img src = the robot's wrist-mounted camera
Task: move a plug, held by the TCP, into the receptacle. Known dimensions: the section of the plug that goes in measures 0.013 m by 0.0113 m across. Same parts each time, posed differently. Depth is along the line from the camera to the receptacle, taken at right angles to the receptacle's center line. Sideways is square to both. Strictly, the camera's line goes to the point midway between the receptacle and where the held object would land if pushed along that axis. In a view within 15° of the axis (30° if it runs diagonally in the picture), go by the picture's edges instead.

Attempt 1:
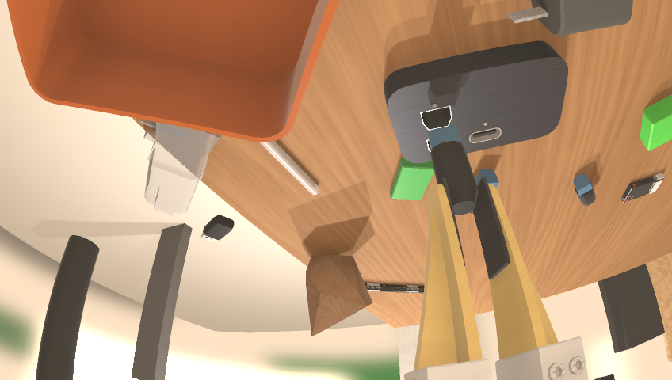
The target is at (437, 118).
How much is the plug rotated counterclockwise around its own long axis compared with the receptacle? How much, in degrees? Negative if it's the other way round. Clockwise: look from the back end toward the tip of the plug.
0.0
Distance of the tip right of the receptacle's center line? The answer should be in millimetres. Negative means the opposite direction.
-0.1

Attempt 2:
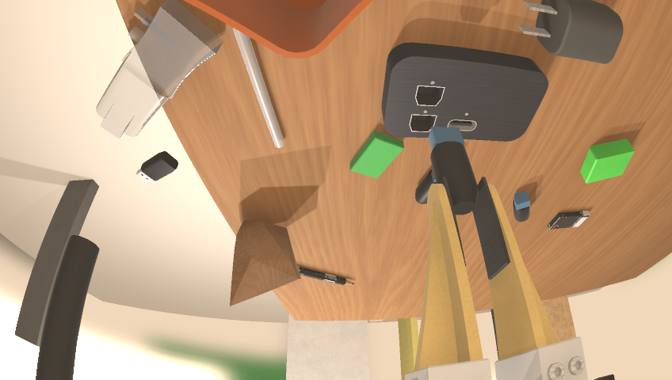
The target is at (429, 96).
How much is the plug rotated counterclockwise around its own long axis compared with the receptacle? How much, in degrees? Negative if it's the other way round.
0.0
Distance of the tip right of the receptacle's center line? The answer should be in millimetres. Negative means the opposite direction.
0.0

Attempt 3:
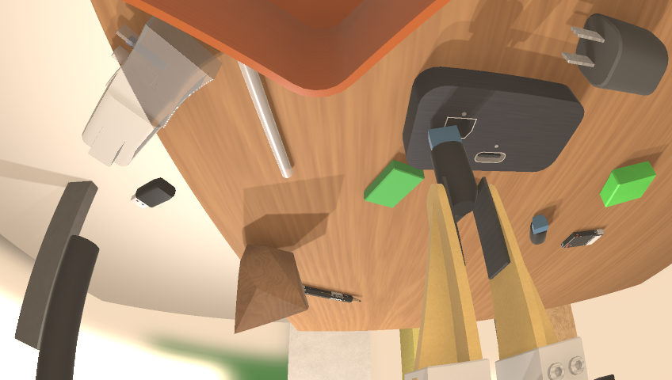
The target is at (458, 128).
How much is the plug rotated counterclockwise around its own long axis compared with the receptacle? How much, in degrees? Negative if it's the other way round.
15.5
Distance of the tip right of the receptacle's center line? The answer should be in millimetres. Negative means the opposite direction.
-8.2

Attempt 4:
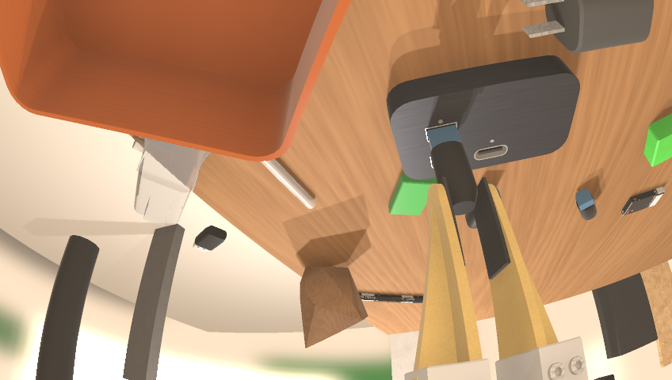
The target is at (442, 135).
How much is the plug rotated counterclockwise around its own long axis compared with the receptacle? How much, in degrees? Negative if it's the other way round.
0.0

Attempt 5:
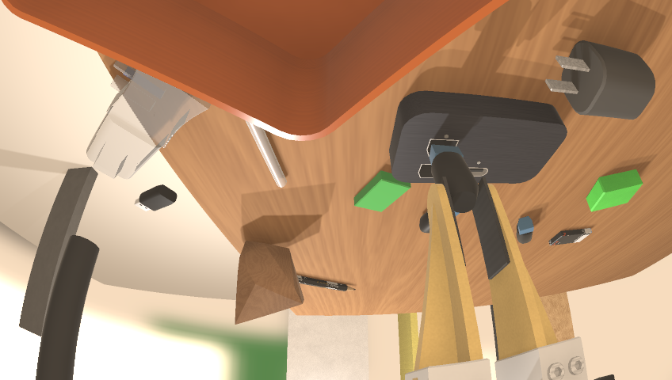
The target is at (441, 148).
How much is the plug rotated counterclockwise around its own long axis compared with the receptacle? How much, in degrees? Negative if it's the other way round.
0.1
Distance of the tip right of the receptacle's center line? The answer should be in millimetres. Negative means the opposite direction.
-0.3

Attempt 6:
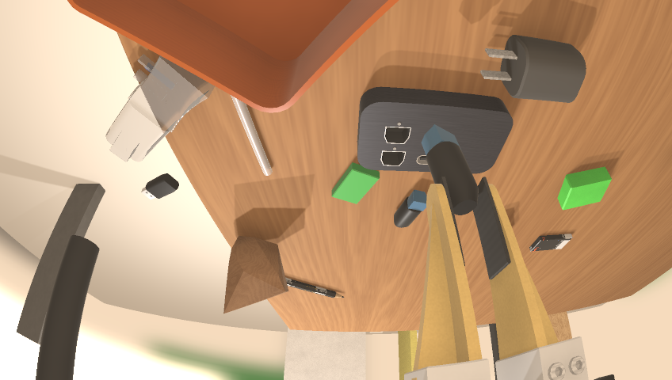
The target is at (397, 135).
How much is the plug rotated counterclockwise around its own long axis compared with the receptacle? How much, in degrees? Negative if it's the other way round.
-30.2
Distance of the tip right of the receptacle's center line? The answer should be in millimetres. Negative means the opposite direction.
19.1

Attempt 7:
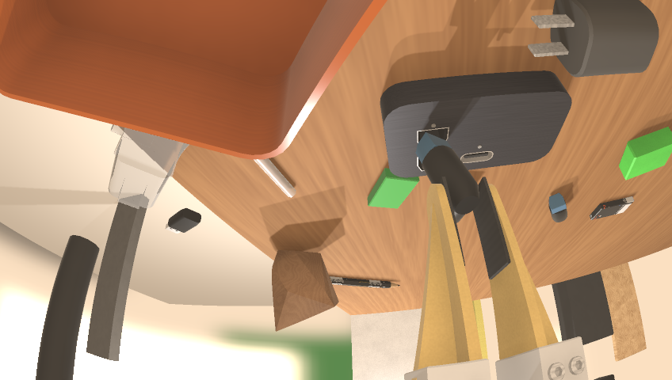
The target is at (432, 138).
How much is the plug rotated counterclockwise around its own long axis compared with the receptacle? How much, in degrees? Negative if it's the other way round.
-38.8
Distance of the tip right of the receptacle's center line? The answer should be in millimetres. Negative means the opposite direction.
-2.3

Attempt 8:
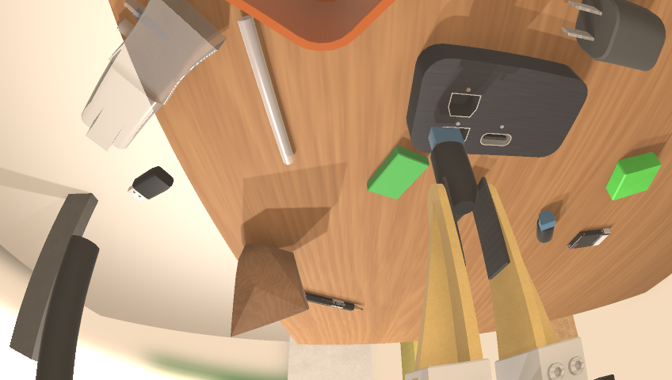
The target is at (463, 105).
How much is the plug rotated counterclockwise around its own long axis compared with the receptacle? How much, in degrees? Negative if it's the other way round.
0.0
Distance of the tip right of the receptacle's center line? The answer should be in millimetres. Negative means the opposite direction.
-14.3
